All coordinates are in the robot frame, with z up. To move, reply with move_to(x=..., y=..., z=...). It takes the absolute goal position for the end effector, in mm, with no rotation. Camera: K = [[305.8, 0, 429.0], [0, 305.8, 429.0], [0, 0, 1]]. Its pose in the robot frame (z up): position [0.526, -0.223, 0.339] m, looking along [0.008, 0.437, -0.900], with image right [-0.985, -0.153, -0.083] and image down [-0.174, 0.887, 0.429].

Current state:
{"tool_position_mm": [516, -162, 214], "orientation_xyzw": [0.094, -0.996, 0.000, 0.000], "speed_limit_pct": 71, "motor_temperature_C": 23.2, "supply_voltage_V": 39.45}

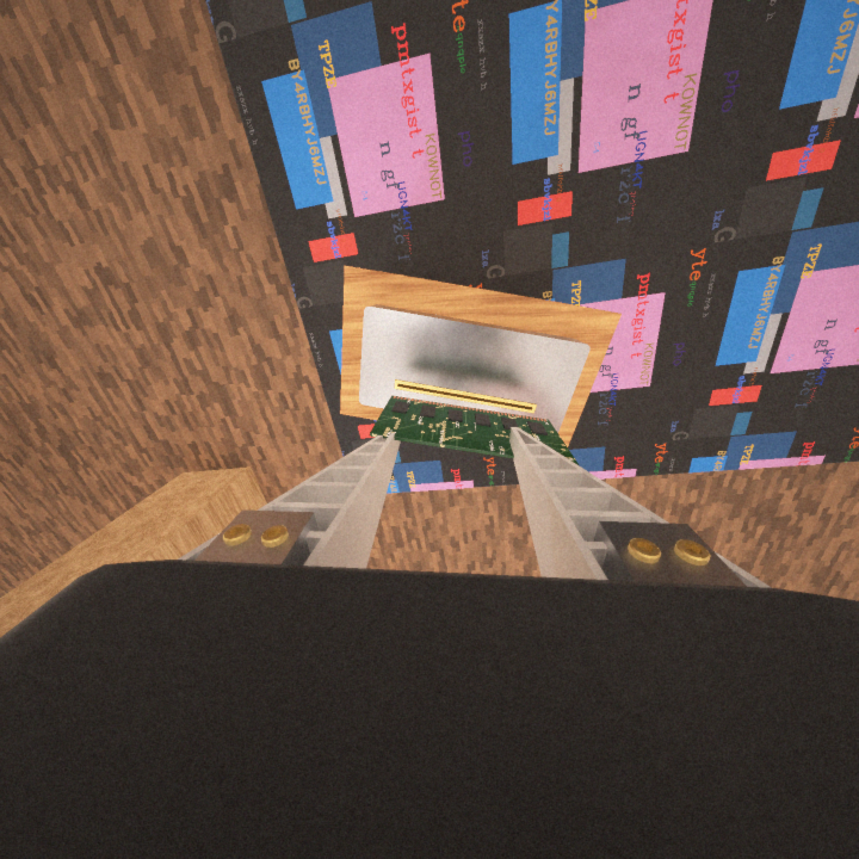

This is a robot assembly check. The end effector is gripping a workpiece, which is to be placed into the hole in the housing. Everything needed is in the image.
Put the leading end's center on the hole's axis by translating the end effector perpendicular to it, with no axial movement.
move_to(x=517, y=-159, z=214)
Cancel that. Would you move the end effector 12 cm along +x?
move_to(x=636, y=-162, z=214)
